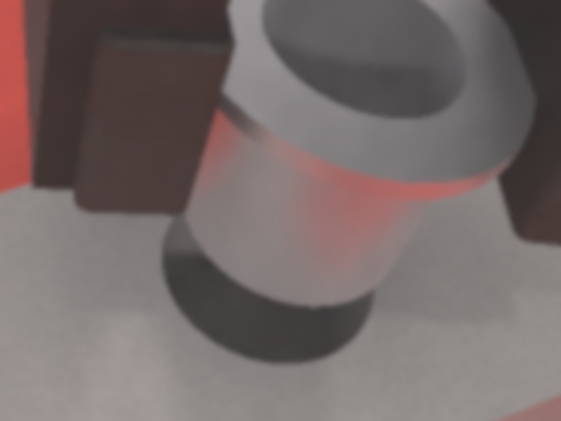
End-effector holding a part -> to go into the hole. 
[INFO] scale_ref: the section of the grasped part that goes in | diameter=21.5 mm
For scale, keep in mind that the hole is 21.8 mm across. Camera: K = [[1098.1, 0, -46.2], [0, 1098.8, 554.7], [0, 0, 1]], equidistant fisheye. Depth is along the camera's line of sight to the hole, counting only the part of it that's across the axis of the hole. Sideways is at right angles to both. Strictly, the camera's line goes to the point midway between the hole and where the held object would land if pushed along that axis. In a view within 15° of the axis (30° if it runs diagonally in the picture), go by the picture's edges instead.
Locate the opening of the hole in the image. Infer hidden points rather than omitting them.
[269, 267]
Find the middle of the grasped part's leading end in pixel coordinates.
[292, 209]
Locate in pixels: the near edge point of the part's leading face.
[260, 293]
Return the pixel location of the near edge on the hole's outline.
[236, 354]
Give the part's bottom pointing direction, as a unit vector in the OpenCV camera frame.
[0.00, 0.32, 0.95]
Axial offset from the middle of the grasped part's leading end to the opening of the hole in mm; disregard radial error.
6.8 mm
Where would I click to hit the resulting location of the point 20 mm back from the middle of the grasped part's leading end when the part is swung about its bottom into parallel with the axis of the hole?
[345, 66]
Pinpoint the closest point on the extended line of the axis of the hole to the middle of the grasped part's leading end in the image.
[284, 228]
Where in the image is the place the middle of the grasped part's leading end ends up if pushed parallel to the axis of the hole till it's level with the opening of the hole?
[277, 249]
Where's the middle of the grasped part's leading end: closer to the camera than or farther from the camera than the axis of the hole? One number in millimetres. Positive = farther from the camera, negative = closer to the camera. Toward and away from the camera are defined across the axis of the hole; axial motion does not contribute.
2.6
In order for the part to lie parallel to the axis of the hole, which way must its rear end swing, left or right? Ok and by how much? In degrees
left, 2 degrees
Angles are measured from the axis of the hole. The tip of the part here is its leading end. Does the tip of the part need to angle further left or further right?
Further right
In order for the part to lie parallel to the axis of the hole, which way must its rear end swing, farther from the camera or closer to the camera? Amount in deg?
closer, 1 degree
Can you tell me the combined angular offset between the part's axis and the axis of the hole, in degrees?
2 degrees
